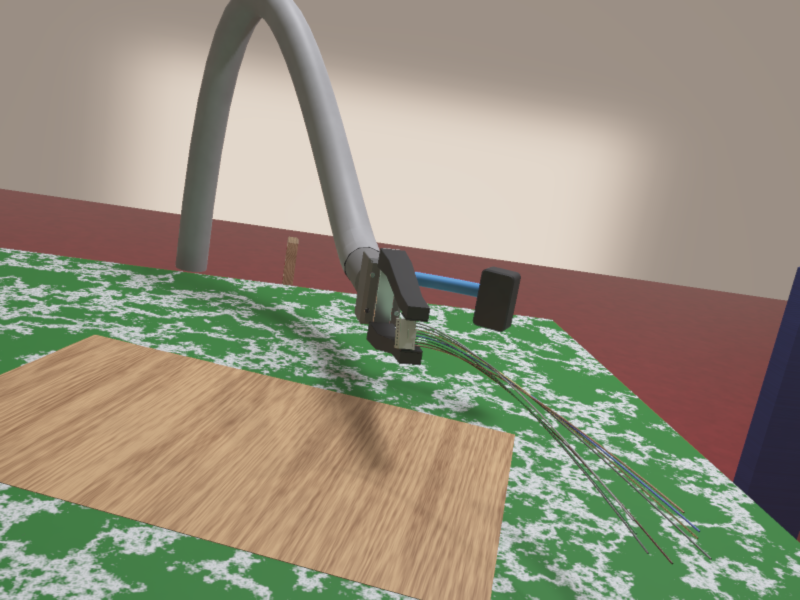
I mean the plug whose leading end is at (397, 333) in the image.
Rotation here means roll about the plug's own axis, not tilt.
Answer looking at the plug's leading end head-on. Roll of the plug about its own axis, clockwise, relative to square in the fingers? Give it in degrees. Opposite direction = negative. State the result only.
-15
